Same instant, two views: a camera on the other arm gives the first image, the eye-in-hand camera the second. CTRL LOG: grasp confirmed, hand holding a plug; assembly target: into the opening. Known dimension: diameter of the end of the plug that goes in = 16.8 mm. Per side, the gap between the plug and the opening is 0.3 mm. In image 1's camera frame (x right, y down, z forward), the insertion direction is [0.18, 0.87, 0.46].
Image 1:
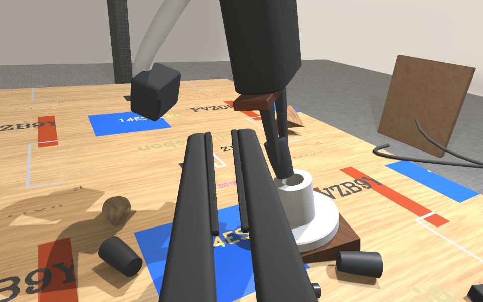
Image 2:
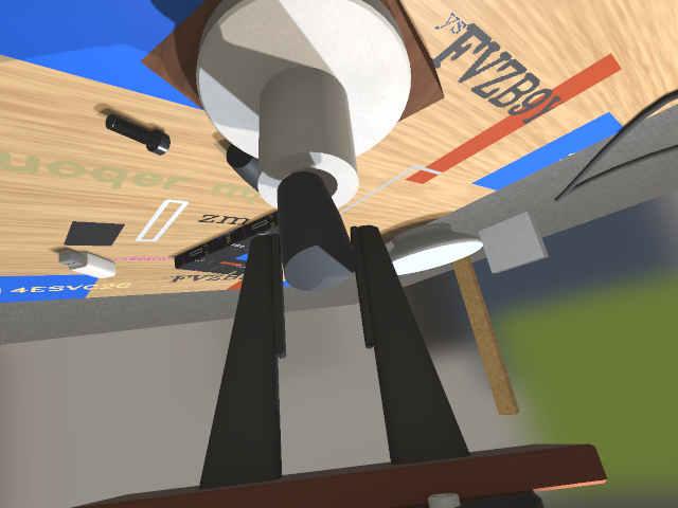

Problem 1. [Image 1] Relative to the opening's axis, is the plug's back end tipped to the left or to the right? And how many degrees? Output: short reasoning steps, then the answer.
Tip at (285, 175)
10 mm back along its center line: (281, 163)
If it were straight, that would be at (283, 164)
The difference has a component of 2.0 px to the left
At about 1.32 px/mm, that's 2.0 / 1.32 = 1.5 mm
Its back end leans asin(1.5 / 10) = 9° that way, so its tip points to the right
Answer: 9 deg left

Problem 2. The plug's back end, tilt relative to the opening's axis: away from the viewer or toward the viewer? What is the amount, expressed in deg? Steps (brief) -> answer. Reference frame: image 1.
If it were straight, the plug would be seen about 57° from end-on
It's seen about 69° from end-on
Its back end leans 69 - 57 = 12° away from the viewer, so its tip points toward the viewer
Answer: 12 deg away

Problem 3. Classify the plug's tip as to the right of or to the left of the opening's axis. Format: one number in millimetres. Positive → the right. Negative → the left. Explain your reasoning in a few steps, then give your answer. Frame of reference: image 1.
Tip at (285, 175), opening at (292, 179)
Gap along the axis ≈ 4.9 mm
Pushed straight in, it lands at (285, 180)
Its miss has a component of 6.7 px to the left
Scale that way ≈ 1.29 px/mm
Offset = 6.7 / 1.29 = 5.2 mm
Answer: -5.2
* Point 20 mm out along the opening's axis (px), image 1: (289, 157)
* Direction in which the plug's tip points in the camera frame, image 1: [0.31, 0.92, 0.24]
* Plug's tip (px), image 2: (301, 191)
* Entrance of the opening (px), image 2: (309, 187)
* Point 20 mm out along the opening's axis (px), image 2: (312, 245)
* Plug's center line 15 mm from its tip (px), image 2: (311, 228)
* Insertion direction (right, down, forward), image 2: [-0.08, -0.89, 0.45]
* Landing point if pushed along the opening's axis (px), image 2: (300, 177)
